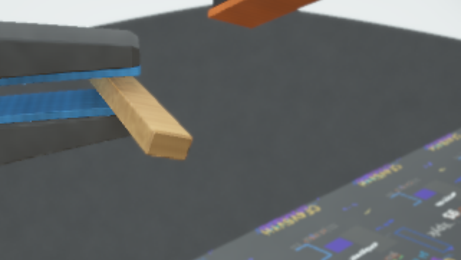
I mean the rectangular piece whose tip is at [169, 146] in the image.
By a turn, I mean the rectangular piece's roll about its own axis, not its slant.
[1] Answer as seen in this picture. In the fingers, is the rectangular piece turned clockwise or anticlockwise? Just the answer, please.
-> clockwise
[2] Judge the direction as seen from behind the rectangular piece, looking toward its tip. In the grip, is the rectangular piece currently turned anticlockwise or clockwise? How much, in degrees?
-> 19 deg anticlockwise
